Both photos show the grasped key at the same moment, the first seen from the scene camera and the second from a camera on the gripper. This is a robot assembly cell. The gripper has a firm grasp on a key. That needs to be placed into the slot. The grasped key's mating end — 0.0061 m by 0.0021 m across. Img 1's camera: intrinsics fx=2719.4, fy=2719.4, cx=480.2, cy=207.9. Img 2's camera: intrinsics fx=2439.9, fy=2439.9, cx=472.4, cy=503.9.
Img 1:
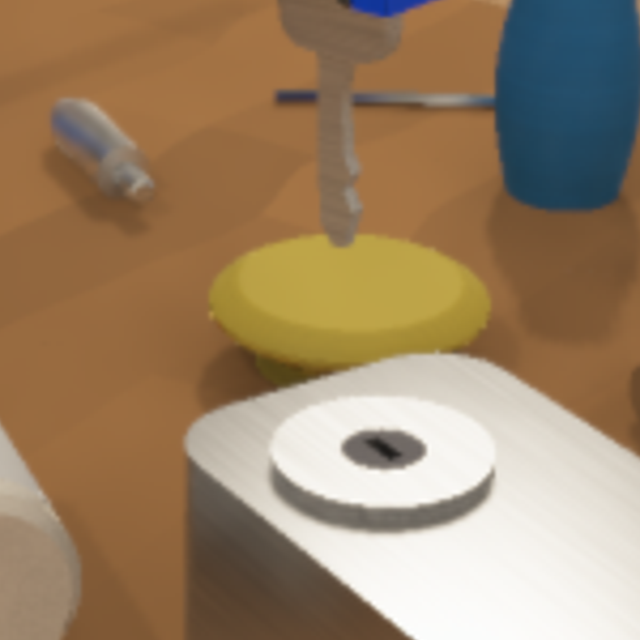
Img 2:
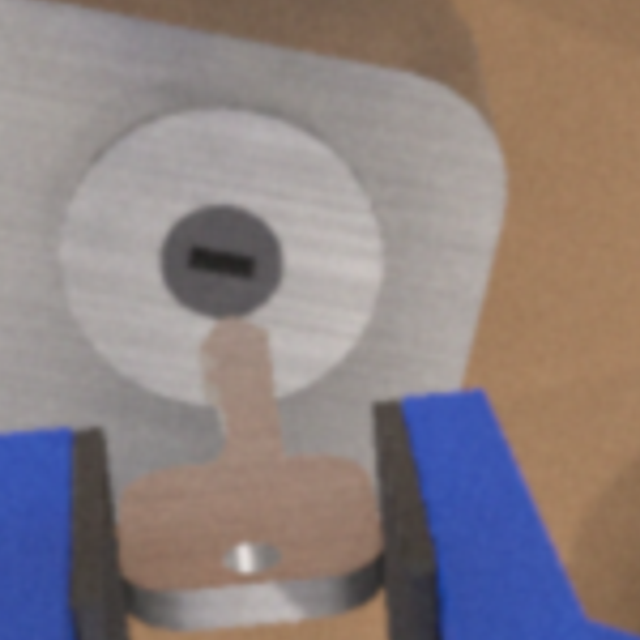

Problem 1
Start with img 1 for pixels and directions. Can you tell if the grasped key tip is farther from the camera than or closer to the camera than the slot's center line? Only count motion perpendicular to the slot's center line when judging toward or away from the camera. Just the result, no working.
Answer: closer
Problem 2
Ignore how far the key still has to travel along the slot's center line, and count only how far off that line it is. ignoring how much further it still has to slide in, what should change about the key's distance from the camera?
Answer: make it farther
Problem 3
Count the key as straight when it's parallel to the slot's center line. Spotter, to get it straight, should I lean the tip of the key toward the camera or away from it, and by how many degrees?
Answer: Away from the camera, 2°
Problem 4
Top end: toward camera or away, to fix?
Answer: toward
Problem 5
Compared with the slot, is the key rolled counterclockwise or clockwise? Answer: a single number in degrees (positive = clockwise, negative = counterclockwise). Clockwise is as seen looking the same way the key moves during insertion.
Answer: -15
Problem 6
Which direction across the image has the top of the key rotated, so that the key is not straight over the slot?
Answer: Left
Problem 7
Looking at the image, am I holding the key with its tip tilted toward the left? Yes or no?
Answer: No
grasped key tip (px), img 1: [342, 244]
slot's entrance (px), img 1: [383, 449]
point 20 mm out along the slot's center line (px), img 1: [388, 320]
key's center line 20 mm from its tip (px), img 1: [340, 102]
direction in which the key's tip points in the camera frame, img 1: [-0.01, 0.93, 0.37]
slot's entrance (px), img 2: [222, 262]
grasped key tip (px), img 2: [230, 330]
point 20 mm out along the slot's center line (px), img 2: [217, 349]
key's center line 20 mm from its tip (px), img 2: [240, 438]
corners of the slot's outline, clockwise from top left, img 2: [191, 245], [257, 257], [252, 280], [186, 268]
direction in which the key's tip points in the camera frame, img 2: [-0.13, -0.48, 0.87]
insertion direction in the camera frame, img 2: [-0.07, -0.48, 0.88]
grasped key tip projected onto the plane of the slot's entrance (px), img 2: [236, 185]
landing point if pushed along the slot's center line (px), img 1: [335, 464]
